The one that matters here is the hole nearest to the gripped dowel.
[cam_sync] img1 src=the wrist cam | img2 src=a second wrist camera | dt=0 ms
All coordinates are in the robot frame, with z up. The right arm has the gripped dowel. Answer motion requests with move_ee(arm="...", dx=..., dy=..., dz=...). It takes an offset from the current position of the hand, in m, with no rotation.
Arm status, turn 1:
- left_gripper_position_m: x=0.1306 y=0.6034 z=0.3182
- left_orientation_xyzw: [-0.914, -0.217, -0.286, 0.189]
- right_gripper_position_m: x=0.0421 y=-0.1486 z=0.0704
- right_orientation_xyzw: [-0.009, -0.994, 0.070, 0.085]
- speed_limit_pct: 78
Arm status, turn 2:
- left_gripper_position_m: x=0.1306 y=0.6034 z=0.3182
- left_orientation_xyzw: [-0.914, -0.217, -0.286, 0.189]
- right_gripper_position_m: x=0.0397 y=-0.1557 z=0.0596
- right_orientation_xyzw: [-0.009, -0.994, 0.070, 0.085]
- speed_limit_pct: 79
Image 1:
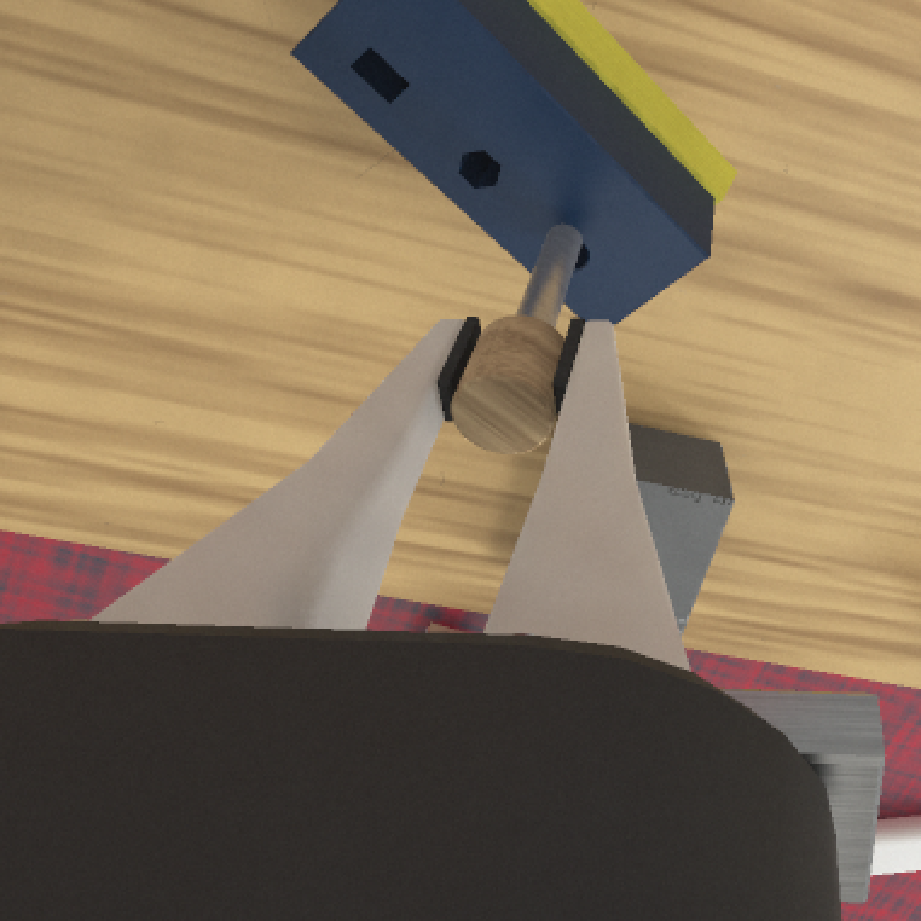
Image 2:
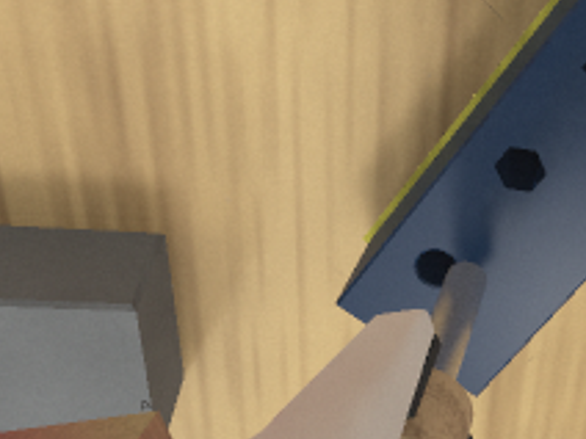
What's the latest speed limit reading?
79%
